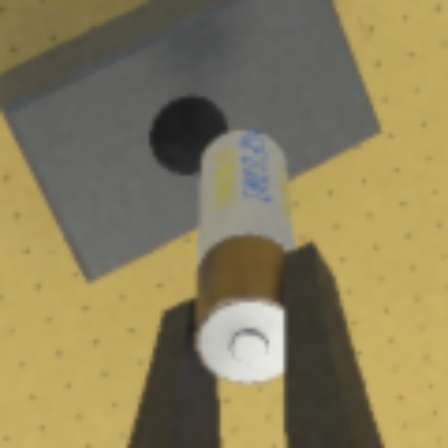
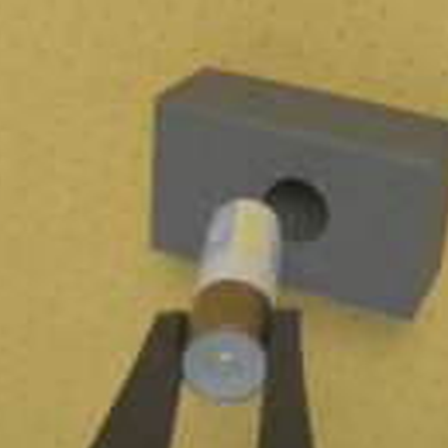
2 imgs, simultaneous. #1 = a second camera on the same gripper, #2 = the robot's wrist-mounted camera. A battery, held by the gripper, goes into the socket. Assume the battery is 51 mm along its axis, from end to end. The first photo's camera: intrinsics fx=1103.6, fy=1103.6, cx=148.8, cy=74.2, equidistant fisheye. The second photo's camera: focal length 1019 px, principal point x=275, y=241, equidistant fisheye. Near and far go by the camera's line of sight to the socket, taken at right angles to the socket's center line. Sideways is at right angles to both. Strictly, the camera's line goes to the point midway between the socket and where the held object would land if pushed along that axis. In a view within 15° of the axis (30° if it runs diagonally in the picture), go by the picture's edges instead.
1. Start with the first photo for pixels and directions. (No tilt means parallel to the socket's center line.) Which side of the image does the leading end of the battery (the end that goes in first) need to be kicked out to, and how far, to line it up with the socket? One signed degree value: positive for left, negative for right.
16.6°

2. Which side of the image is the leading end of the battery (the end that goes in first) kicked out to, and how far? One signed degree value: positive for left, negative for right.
-16.6°

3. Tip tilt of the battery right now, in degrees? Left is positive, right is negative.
-16.6°

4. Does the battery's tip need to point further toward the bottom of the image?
Yes

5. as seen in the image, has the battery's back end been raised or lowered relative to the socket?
it's been lowered.

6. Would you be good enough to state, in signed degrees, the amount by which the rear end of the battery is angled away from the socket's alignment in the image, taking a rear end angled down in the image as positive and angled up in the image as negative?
+10.6°

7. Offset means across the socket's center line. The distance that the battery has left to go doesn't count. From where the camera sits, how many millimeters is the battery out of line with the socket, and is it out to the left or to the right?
4 mm, to the right
